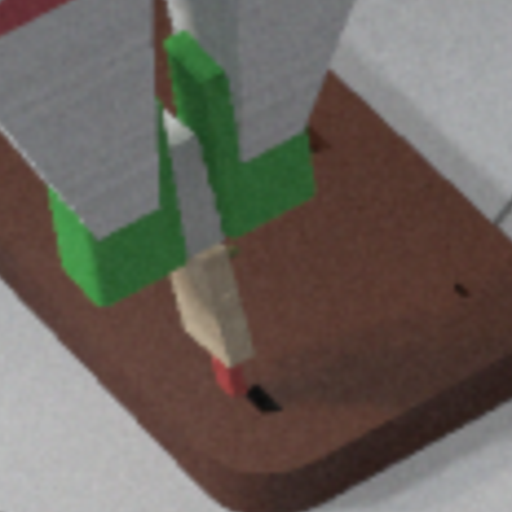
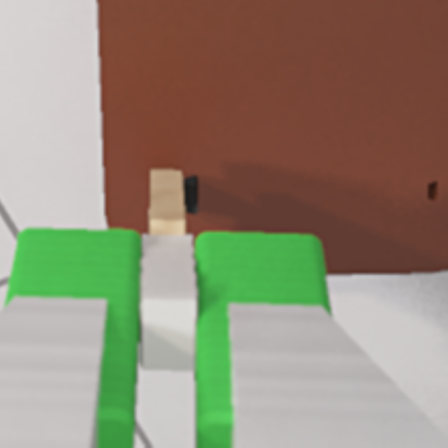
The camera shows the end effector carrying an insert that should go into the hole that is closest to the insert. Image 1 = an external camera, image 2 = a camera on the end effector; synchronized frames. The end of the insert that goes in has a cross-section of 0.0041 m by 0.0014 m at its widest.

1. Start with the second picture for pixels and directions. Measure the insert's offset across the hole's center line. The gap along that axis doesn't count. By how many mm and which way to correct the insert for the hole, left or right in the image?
2 mm right

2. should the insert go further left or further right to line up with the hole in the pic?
further right

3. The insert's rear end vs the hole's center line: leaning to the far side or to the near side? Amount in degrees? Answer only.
13° to the near side

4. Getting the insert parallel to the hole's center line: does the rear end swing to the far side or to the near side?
Far side

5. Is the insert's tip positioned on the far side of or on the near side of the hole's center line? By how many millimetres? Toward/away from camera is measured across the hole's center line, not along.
2 mm to the near side

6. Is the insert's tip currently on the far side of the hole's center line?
No

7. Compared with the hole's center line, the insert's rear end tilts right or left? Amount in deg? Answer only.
0°

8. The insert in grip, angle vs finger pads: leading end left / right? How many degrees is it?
1° left
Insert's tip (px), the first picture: (232, 388)
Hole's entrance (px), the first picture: (261, 400)
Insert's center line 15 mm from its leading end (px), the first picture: (198, 264)
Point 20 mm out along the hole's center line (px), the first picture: (245, 257)
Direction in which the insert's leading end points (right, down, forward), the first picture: [0.24, 0.82, 0.51]
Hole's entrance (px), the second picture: (188, 195)
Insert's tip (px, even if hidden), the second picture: (164, 194)
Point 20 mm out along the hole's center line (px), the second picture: (196, 325)
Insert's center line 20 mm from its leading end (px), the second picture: (167, 277)
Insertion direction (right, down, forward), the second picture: [0.01, -0.39, 0.92]
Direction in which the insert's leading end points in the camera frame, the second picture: [0.02, -0.17, 0.99]
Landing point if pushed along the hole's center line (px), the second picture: (164, 183)
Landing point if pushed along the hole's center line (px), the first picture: (233, 402)

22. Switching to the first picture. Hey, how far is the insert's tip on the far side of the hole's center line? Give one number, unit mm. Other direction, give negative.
0
